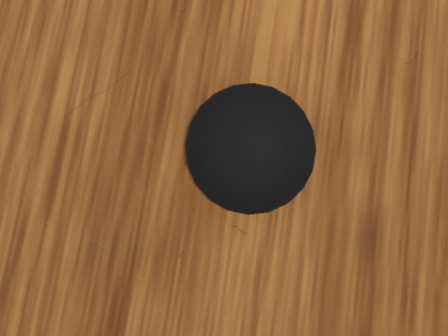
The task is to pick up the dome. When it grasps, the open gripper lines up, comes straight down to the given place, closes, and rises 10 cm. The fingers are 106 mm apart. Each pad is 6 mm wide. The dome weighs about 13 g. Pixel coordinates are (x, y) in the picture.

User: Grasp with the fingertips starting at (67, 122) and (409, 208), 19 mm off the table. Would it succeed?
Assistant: No.
